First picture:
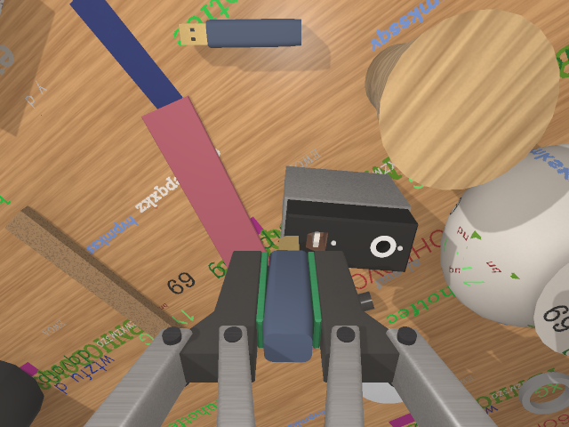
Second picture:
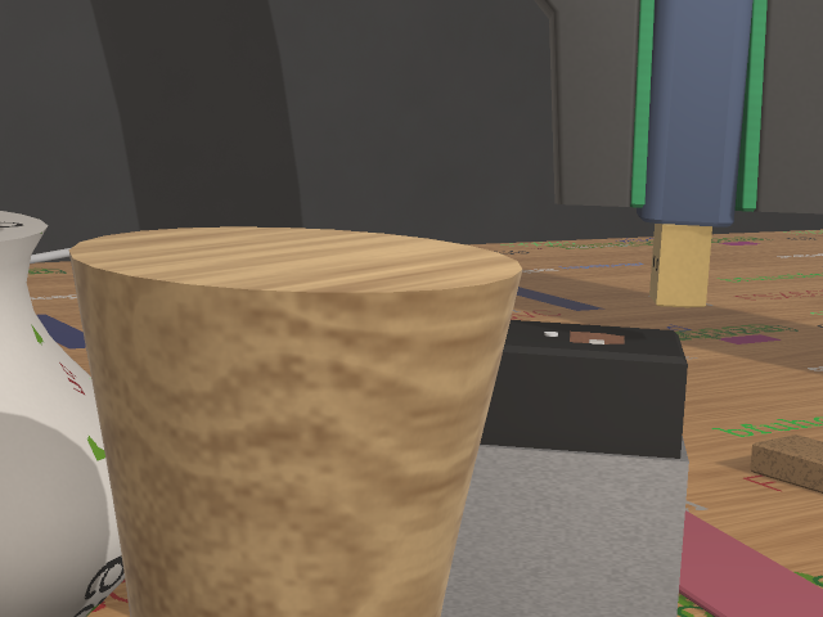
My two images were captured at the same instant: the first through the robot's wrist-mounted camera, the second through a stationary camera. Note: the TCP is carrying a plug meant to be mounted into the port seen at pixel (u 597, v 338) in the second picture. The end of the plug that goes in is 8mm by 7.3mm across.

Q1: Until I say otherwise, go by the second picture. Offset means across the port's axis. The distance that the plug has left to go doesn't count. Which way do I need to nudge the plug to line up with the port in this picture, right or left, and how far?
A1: Left, 11 mm
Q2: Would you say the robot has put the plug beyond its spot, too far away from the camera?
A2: No
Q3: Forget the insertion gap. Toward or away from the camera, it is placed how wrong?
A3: Too much toward the camera
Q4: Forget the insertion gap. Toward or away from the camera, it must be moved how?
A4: Away from the camera
